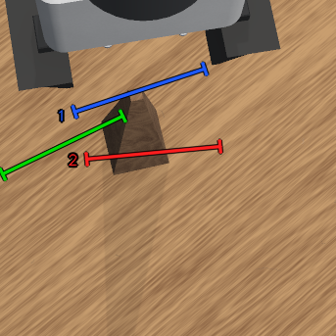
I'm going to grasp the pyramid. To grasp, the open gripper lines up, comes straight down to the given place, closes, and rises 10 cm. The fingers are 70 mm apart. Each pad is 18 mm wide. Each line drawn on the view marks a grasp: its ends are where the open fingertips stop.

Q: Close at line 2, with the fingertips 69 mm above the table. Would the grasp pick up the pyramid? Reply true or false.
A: false
